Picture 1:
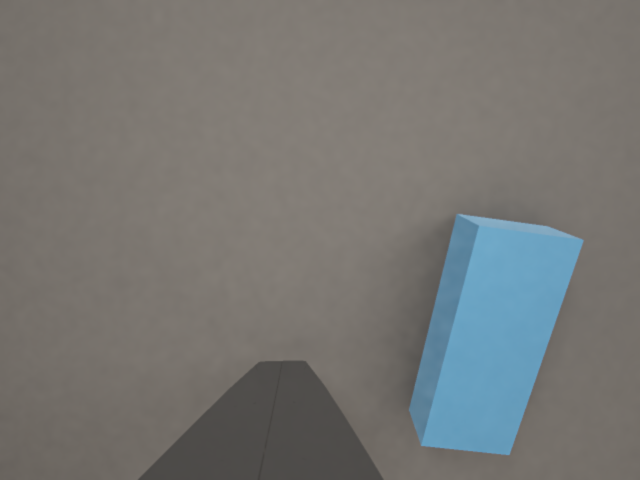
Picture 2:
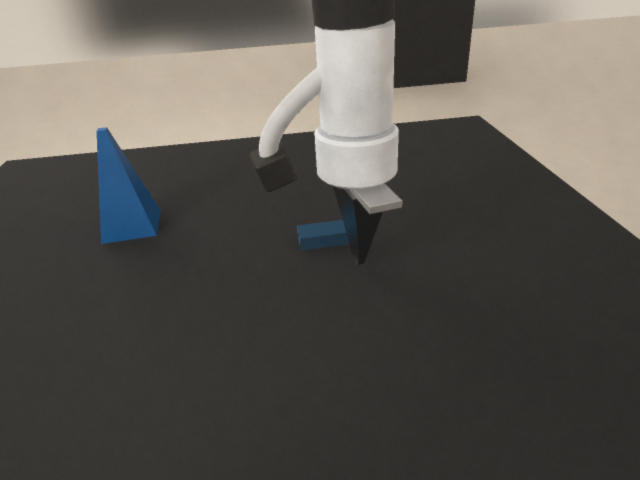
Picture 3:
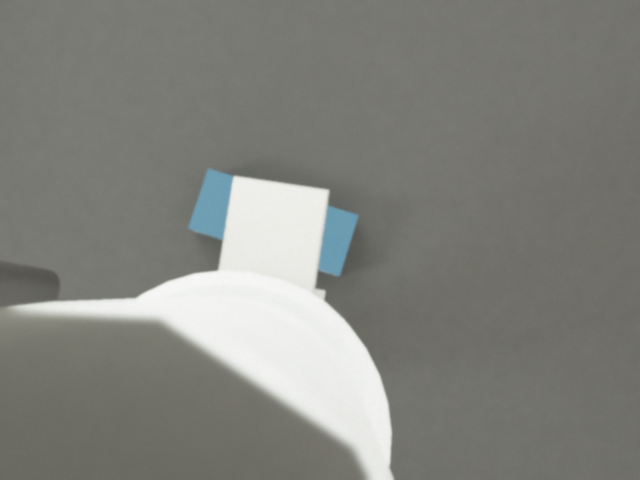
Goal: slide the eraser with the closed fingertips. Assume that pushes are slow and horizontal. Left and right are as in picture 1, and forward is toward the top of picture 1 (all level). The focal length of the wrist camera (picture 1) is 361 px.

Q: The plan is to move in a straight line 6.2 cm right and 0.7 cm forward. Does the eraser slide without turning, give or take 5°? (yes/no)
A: no

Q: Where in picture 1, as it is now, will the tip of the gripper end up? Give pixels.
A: [520, 345]

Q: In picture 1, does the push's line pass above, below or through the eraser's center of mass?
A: Below it
